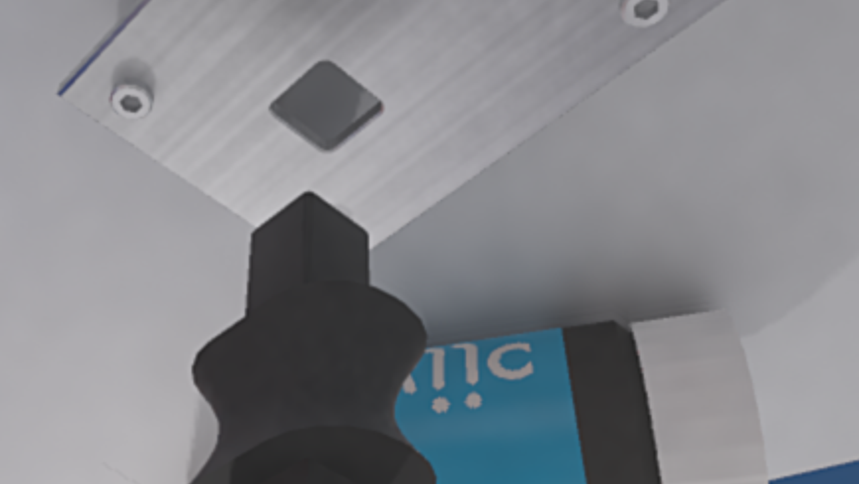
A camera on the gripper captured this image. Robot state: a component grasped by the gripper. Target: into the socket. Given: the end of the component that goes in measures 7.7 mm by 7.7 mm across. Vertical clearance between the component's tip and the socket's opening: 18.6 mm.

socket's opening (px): (326, 108)
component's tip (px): (309, 232)
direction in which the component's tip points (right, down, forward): [0.03, -0.77, 0.63]
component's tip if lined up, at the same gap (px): (322, 241)
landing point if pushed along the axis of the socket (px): (315, 99)

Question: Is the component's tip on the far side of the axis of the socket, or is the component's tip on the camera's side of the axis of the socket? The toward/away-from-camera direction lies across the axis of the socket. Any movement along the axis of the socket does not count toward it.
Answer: camera's side

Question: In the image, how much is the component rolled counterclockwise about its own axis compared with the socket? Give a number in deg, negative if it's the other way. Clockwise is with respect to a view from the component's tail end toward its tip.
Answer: -1
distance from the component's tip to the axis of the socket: 2 mm
